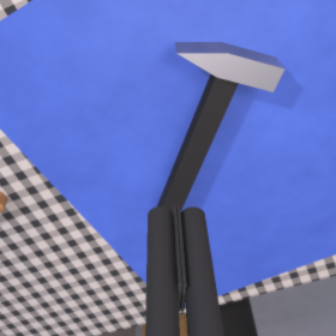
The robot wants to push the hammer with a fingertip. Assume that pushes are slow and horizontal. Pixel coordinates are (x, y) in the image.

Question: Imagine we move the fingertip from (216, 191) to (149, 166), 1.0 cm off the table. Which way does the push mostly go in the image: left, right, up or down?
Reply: left

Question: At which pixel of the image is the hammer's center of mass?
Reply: (229, 76)

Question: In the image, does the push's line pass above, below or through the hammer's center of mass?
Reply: Below it

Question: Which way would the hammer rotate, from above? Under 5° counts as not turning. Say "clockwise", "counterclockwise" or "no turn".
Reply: clockwise
